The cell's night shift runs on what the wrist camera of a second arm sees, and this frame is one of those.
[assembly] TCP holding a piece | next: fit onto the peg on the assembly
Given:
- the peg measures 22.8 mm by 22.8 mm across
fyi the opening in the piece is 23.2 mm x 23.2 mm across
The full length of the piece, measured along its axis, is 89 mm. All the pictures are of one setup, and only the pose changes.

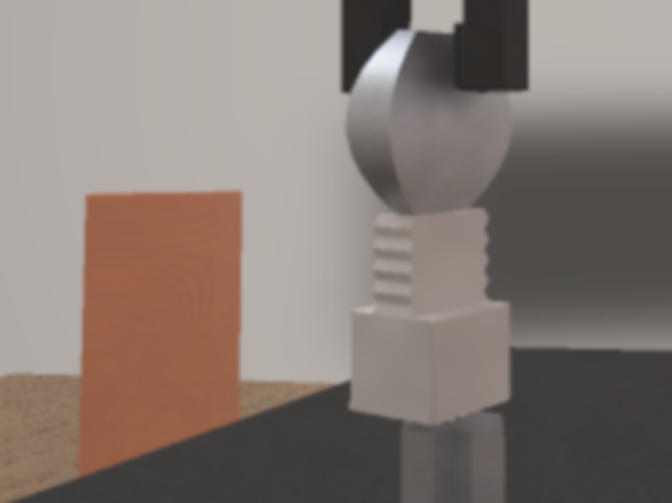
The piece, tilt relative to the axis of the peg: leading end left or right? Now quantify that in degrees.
1° left

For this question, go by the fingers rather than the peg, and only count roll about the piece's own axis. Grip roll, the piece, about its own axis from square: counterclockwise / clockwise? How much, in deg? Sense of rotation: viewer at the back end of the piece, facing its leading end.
18° clockwise

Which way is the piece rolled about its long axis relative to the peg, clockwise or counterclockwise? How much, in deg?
4° counterclockwise

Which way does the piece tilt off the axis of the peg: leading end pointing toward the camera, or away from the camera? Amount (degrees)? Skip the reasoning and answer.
3° away
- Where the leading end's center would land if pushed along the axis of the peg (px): (431, 423)

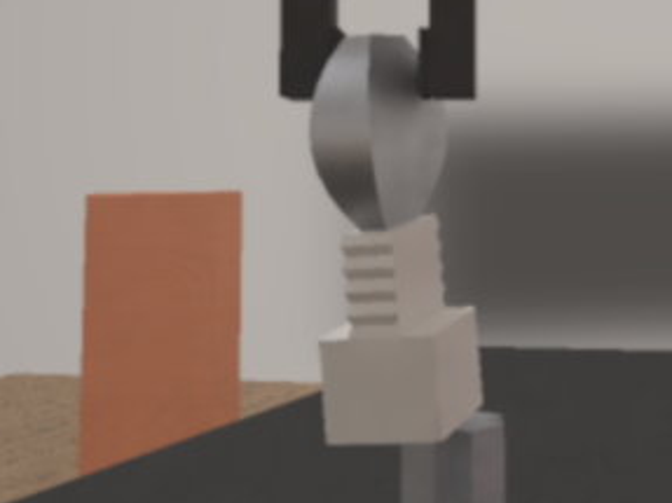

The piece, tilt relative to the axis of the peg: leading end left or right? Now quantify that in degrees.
5° right

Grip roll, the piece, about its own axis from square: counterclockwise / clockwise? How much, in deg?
20° clockwise

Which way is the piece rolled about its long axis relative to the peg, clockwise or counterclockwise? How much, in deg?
24° counterclockwise

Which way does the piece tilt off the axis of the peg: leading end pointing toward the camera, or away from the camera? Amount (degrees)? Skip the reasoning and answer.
4° away
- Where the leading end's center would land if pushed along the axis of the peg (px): (407, 434)
